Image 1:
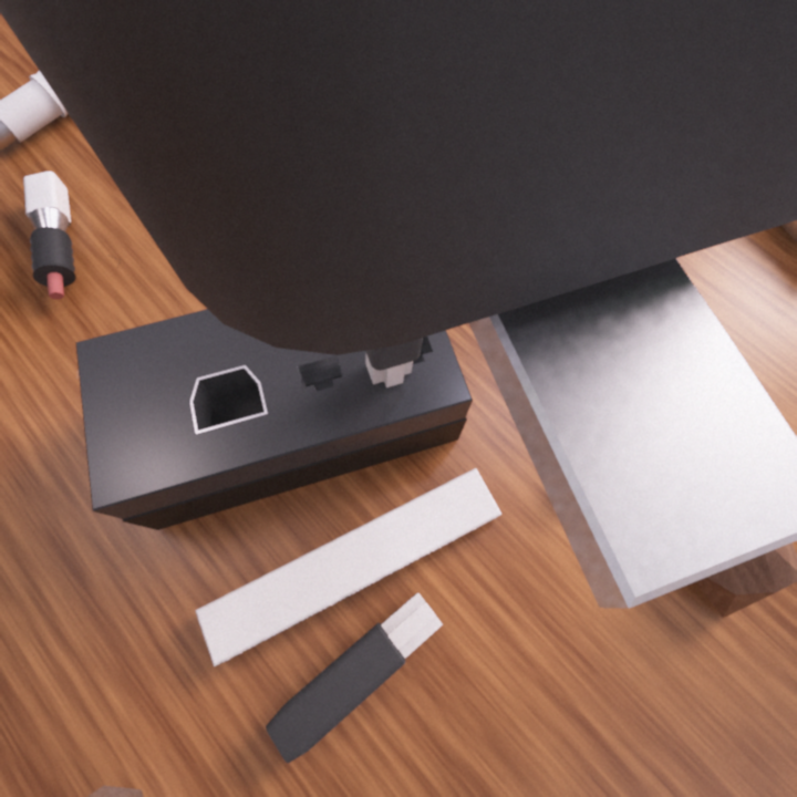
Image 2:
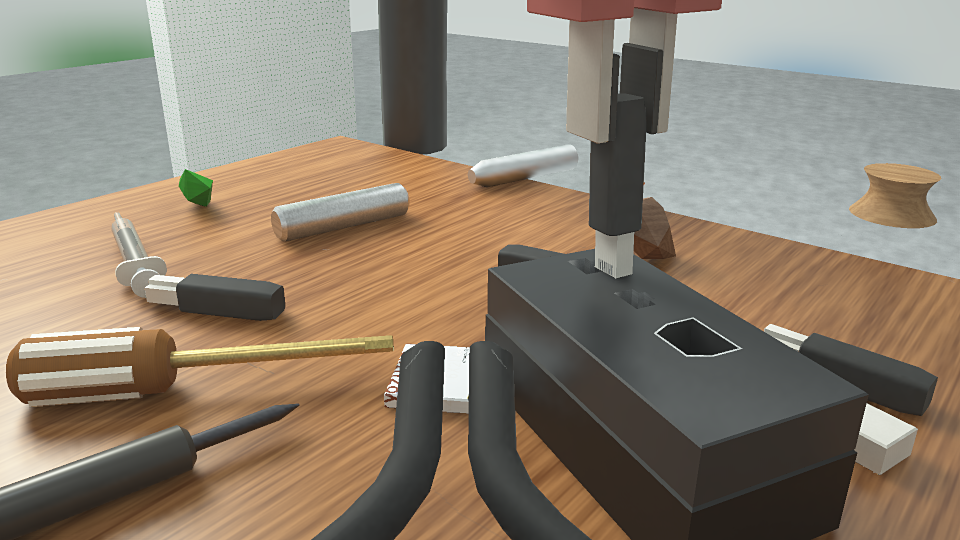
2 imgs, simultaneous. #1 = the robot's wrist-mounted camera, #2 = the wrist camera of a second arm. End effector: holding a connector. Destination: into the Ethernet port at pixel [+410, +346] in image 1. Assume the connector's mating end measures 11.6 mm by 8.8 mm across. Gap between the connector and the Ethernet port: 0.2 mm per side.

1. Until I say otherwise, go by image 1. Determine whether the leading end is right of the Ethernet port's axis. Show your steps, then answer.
Leading end at (388, 369), Ethernet port at (410, 346)
Gap along the axis ≈ 0.5 mm
Pushed straight in, it lands at (388, 369)
Its miss has a component of 21.0 px left
Scale that way ≈ 3.38 px/mm
Offset = 21.0 / 3.38 = 6.2 mm
Answer: No
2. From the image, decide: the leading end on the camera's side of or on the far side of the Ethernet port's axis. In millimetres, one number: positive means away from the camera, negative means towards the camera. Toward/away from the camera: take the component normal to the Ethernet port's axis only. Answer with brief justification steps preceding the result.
Image 1: leading end at (388, 369), Ethernet port at (410, 346)
Image 2: leading end at (613, 271), Ethernet port at (585, 265)
Let g be the gap along the axis, d the offset away from image 1's camera, and s the offset to the right in image 1
s ≈ -6.2 mm
In image 1 it looks -6.9 mm out along the axis: 0.43 g + 0.9 d + 0.04 s = -6.9
In image 2 it looks -1.1 mm out along the axis: 0.92 g - 0.11 d + 0.38 s = -1.1
Solving: g = 0.5 mm, d = -7.6 mm
Answer: -7.6
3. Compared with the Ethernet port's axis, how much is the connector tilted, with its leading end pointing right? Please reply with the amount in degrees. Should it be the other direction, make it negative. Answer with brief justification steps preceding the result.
Leading end at (388, 369)
10 mm back along its center line: (389, 353)
If it were straight, that would be at (388, 354)
The difference has a component of 1.3 px right
At about 3.65 px/mm, that's 1.3 / 3.65 = 0.4 mm
Its rear end leans asin(0.4 / 10) = 2° that way, so its leading end points left
Answer: -2
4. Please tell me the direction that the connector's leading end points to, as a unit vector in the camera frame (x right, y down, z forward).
[-0.04, 0.39, 0.92]
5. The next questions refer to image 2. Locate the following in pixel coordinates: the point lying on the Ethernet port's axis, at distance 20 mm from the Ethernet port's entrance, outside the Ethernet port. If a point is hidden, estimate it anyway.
(589, 209)
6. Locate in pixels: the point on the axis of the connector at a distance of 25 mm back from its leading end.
(615, 198)
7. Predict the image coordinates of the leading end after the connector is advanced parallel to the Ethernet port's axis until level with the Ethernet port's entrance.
(613, 272)
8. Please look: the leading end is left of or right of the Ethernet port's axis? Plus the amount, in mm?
9.1 mm right
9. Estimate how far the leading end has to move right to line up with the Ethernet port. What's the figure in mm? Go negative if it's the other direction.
-9.1
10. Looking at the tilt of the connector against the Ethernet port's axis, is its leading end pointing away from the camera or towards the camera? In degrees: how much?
1° towards
